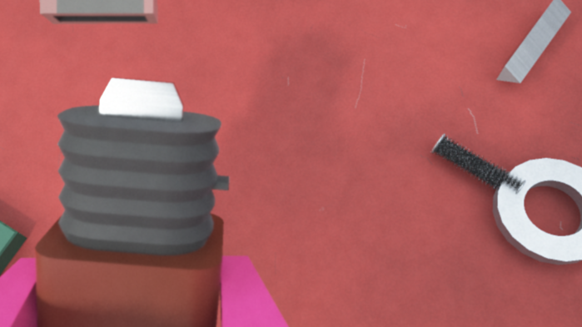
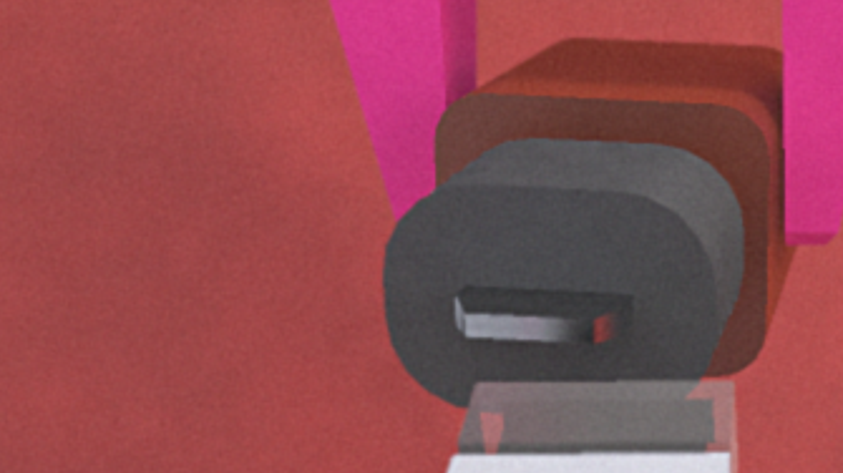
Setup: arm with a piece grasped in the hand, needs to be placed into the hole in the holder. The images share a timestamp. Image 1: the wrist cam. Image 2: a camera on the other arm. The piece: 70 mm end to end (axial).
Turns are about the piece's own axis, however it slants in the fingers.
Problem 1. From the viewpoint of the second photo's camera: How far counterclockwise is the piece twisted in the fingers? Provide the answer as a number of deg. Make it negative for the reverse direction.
-2.1

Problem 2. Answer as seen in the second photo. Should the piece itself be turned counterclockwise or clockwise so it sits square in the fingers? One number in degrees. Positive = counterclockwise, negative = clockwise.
2.1

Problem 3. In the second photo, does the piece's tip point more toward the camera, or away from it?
Toward
